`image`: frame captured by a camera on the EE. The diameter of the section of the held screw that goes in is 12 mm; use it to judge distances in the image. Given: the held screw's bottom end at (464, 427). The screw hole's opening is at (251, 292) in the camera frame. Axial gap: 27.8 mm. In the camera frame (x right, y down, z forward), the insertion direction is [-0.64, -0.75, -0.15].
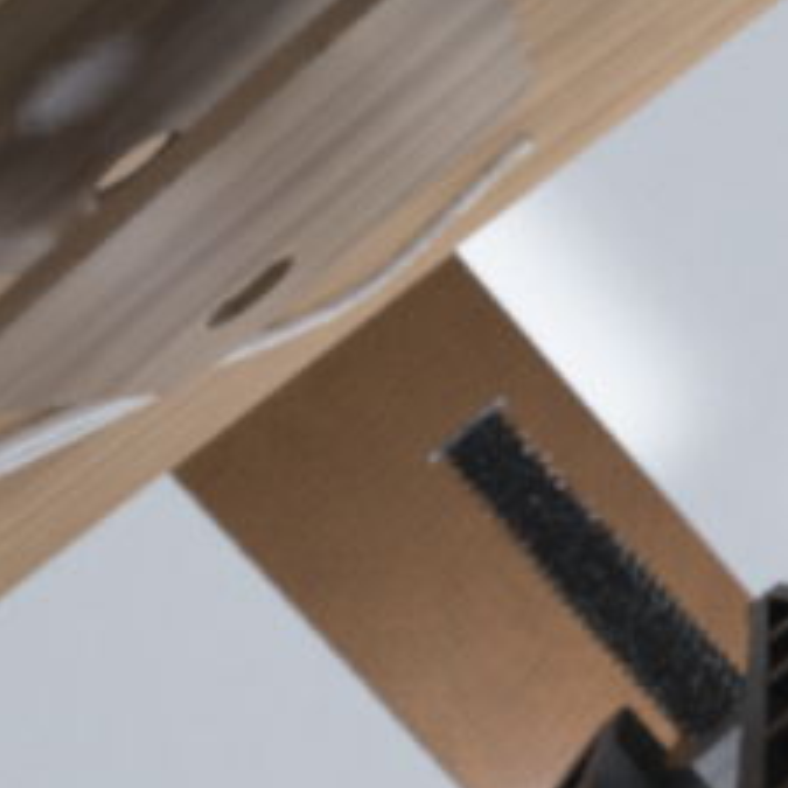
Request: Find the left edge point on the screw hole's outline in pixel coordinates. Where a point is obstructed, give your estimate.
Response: (208, 327)

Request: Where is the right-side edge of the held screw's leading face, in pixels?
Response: (500, 396)

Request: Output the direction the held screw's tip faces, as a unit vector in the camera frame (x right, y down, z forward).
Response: [-0.65, -0.75, -0.15]

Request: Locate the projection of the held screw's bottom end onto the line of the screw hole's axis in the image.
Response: (411, 472)

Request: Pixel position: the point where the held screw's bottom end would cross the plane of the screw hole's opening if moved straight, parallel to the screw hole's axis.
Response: (305, 246)
